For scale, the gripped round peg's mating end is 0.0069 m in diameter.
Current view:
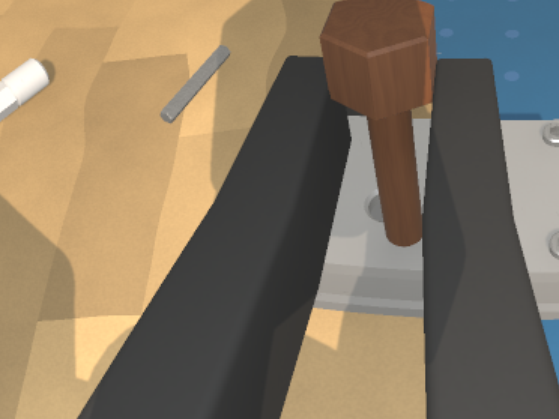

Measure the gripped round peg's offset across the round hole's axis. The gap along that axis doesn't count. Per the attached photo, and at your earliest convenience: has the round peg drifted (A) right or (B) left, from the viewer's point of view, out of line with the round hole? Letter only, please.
A
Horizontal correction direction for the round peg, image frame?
left
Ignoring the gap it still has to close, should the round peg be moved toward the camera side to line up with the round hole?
No
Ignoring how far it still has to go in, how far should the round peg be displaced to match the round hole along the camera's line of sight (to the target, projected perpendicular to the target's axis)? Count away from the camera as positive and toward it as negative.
+9.6 mm
